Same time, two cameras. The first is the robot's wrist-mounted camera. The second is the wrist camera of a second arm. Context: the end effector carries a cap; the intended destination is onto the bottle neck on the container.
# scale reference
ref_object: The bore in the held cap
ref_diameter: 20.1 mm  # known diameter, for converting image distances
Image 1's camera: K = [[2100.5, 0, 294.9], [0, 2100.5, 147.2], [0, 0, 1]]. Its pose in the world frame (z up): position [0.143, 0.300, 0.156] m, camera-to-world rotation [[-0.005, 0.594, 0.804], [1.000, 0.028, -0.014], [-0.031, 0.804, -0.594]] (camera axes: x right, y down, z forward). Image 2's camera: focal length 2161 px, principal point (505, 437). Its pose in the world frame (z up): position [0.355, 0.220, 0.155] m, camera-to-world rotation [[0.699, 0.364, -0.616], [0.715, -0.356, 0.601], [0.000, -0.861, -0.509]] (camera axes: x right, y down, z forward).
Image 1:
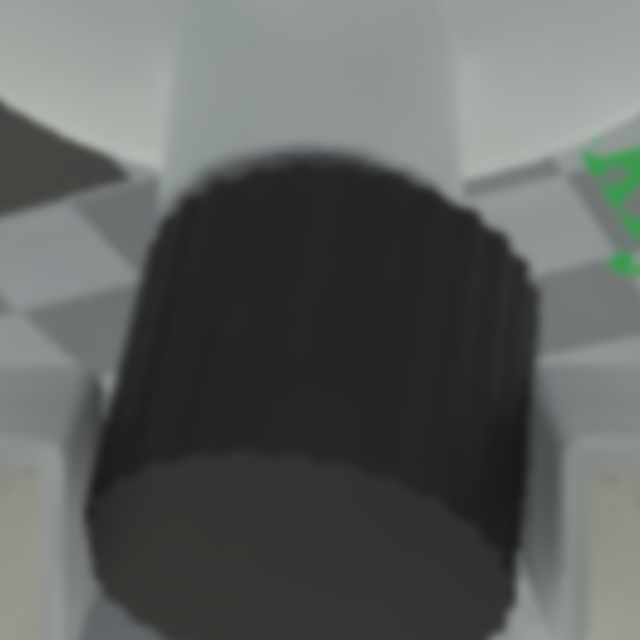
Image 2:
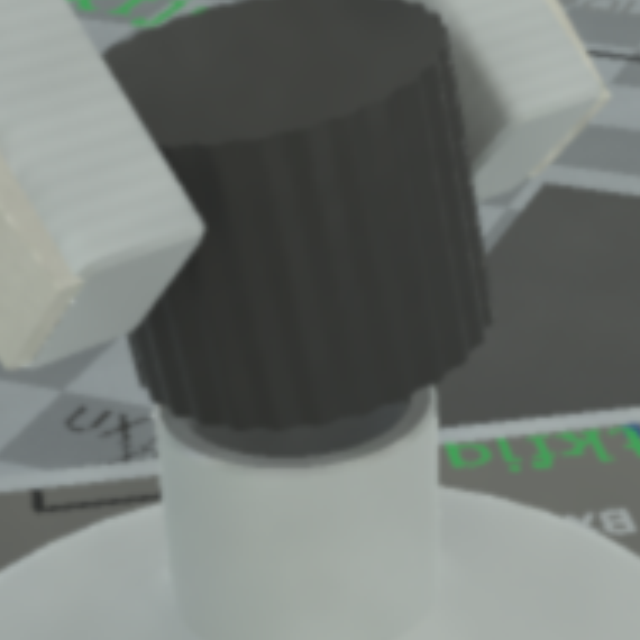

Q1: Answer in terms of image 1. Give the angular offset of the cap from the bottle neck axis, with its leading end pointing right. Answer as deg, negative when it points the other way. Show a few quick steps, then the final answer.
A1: Leading end at (341, 295)
10 mm back along its center line: (319, 429)
If it were straight, that would be at (338, 439)
The difference has a component of 20.0 px left
At about 17.03 px/mm, that's 20.0 / 17.03 = 1.2 mm
Its rear end leans asin(1.2 / 10) = 7° that way, so its leading end points right
So: +7
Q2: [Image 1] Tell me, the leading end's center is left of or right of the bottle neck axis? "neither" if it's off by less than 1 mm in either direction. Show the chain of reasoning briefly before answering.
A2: Leading end at (341, 295), bottle neck at (309, 239)
Gap along the axis ≈ 4.2 mm
Pushed straight on, it lands at (343, 239)
Its miss has a component of 33.3 px right
Scale that way ≈ 15.9 px/mm
Offset = 33.3 / 15.9 = 2.1 mm
So: right
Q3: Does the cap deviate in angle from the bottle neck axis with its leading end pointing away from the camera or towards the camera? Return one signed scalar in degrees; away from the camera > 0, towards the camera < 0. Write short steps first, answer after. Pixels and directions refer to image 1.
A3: If it were straight, the cap would be seen about 58° from end-on
It's seen about 53° from end-on
Its rear end leans 58 - 53 = 5° towards the camera, so its leading end points away from the camera
So: +5
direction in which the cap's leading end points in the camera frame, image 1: [0.15, -0.74, 0.65]
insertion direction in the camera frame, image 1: [0.03, -0.80, 0.59]
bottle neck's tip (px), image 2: (295, 398)
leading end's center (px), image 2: (315, 333)
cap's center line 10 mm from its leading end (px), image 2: (286, 201)
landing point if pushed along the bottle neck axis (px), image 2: (318, 387)
